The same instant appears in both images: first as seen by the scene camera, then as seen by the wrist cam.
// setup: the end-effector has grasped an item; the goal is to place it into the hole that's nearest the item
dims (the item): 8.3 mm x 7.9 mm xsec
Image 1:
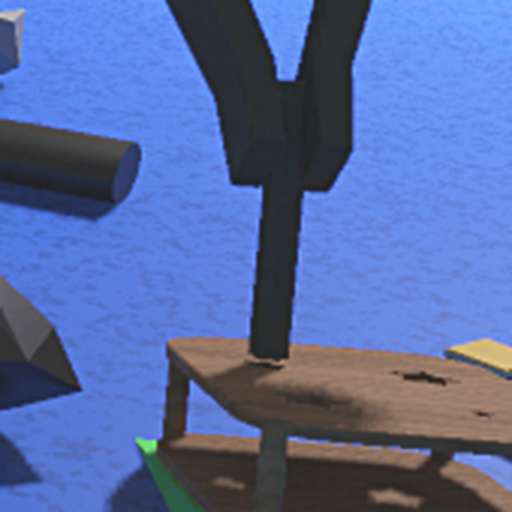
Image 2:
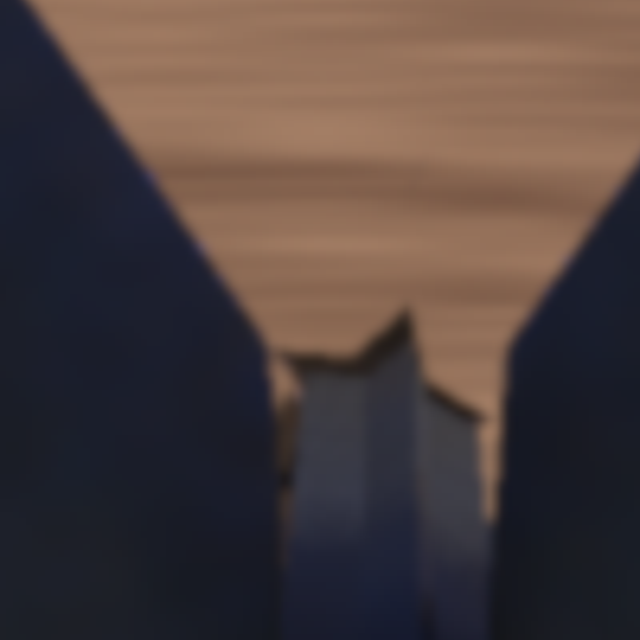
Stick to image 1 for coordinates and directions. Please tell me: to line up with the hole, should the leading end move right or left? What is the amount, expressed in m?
Left, 0.0005 m
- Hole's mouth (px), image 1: (264, 365)
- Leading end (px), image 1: (267, 357)
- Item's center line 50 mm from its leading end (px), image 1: (289, 119)
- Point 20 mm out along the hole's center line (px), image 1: (273, 269)
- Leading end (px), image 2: (383, 429)
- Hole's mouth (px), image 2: (373, 419)
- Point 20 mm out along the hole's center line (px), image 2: (371, 536)
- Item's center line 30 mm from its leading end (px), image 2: (381, 619)
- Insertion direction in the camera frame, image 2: [-0.01, -0.42, 0.91]
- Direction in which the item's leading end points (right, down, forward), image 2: [-0.01, -0.42, 0.91]
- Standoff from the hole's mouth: 0.0016 m
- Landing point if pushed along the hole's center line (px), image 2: (383, 421)
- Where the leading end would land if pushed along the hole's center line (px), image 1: (267, 365)
